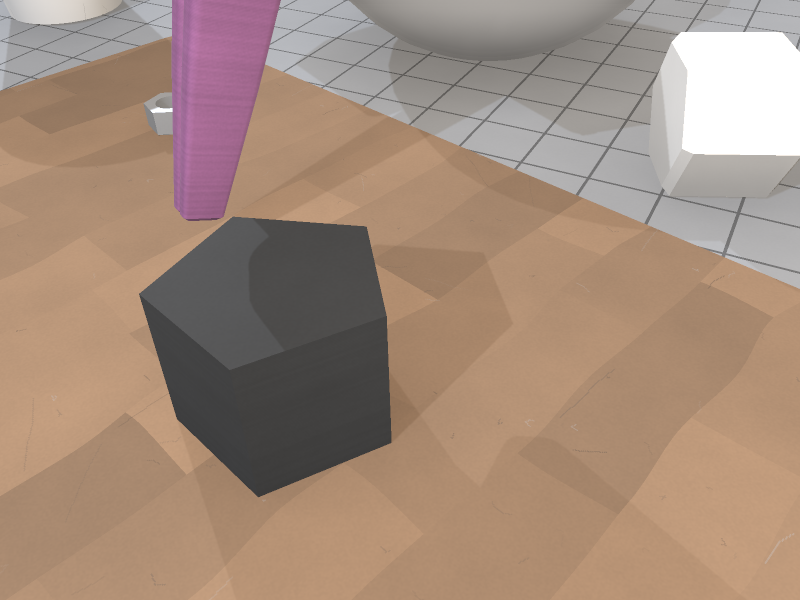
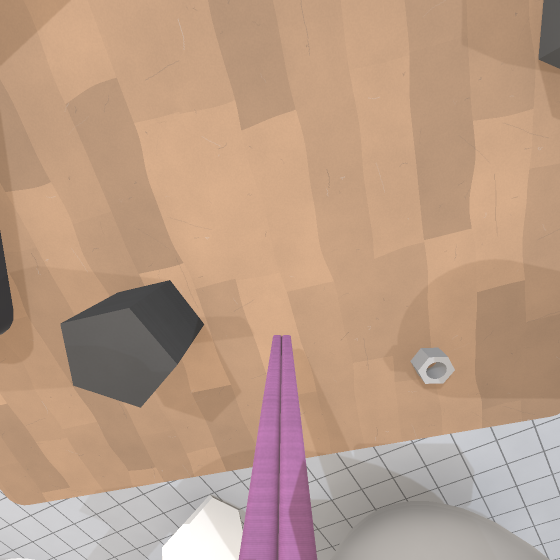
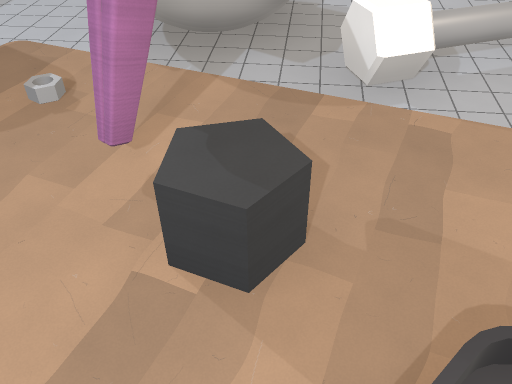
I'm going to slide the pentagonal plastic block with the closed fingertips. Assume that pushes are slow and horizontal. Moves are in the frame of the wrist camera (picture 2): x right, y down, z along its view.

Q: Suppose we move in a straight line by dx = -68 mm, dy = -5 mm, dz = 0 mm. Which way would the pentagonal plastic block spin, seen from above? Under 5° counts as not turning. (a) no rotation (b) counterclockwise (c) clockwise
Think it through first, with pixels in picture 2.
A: The push goes from (282, 341) to (165, 332).
In picture 2, it goes mostly left.
The center of mass is at (140, 337). Projected to the push's height, it's at (147, 331).
The push's line passes through the center of mass.
Pushing left, through the center of mass, slides it with almost no turn.
Answer: a
